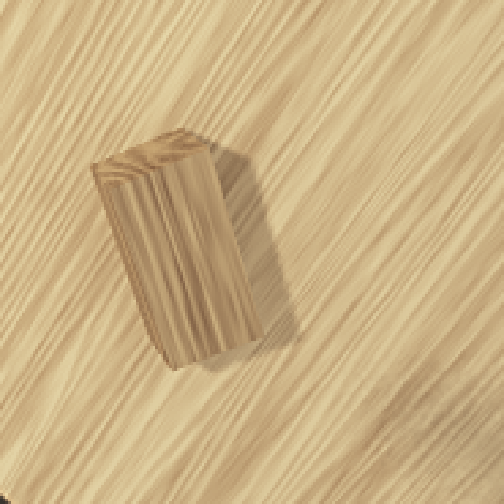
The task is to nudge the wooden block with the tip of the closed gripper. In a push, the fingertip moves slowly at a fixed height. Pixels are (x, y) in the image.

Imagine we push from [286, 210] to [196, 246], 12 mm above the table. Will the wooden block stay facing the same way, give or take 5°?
Yes.
